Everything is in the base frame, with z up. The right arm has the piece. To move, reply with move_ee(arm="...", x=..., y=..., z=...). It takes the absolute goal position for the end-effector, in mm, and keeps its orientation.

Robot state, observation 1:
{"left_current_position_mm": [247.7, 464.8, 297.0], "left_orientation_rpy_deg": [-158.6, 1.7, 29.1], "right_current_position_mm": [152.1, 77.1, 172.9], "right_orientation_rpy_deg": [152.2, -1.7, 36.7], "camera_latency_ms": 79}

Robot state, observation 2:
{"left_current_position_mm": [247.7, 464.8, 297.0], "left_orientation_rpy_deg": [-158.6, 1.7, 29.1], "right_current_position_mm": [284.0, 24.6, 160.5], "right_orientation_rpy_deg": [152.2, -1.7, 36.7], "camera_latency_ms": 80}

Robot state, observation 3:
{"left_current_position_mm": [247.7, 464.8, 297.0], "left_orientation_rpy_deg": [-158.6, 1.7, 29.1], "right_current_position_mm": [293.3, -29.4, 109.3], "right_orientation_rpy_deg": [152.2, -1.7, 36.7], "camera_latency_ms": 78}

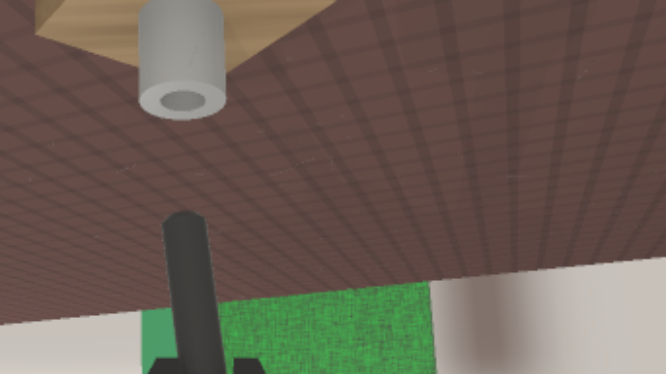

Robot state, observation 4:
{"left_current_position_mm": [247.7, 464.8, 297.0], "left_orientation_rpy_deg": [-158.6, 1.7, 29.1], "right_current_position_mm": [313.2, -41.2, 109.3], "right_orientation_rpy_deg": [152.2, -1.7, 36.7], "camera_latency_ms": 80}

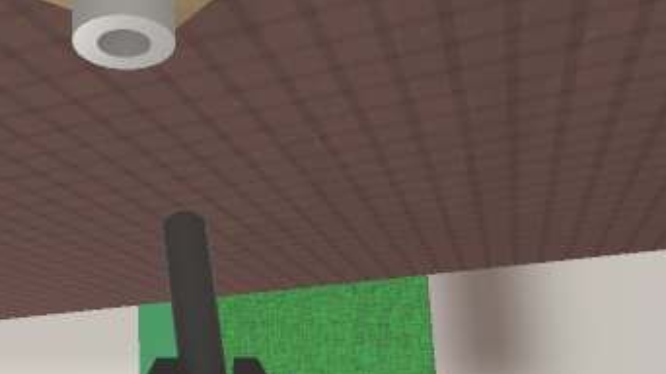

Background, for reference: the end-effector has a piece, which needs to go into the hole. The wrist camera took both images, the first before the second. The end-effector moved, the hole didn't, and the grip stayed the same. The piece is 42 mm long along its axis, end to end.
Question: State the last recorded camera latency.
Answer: 80 ms
